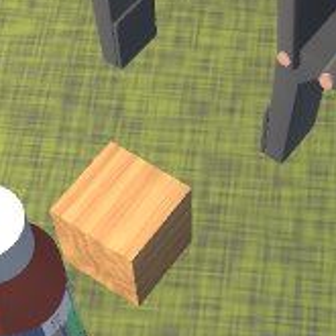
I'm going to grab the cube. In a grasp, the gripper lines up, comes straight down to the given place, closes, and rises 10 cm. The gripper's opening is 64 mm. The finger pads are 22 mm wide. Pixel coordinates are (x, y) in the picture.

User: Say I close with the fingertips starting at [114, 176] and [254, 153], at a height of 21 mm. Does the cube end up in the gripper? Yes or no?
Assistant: No
